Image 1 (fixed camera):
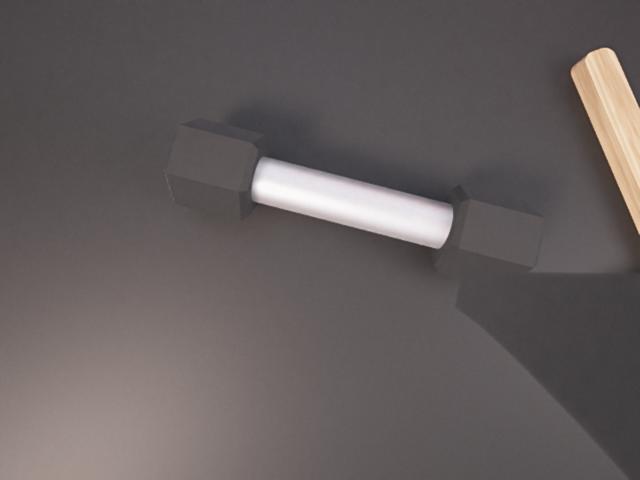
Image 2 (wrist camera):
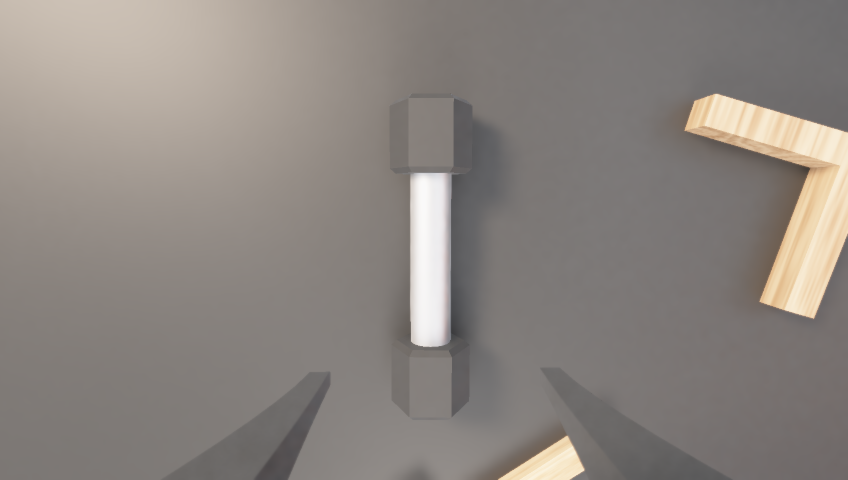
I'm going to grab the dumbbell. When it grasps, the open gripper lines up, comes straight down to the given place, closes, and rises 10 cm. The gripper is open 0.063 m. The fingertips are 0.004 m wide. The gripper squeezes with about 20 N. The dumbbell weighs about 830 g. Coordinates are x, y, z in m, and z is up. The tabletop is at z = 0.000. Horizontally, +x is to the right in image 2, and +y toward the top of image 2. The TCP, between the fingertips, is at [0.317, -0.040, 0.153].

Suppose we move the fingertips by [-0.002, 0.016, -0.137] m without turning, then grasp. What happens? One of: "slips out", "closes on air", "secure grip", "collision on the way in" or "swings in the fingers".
secure grip
